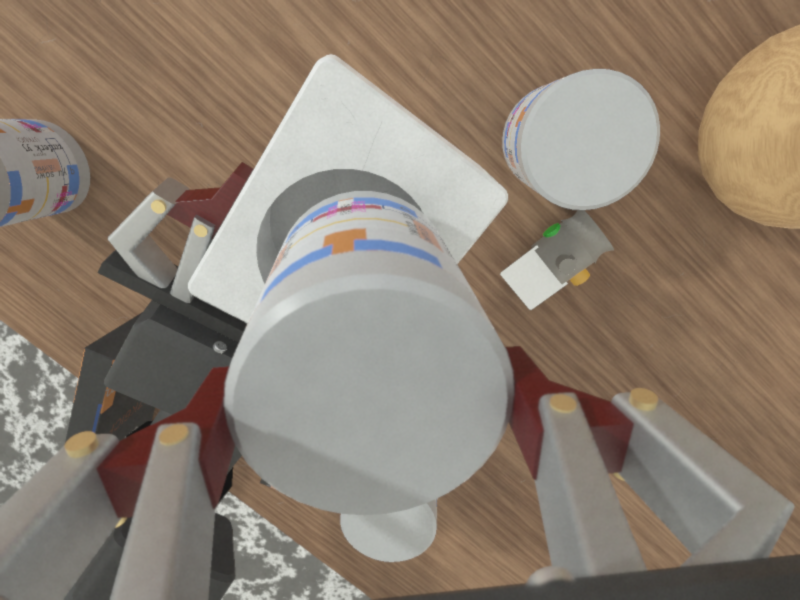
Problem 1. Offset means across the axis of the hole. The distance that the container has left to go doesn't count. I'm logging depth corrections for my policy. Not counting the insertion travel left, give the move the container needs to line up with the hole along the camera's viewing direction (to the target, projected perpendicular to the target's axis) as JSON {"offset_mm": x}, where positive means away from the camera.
{"offset_mm": -2.3}

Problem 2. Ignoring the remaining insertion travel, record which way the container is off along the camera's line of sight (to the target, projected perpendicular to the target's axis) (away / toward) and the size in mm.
Away, 2.3 mm

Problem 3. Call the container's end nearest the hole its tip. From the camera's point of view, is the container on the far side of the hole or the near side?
The far side

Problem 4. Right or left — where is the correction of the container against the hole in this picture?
Left

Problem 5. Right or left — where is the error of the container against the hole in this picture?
Right

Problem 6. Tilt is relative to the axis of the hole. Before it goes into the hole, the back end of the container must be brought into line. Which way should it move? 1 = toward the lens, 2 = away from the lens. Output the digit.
2
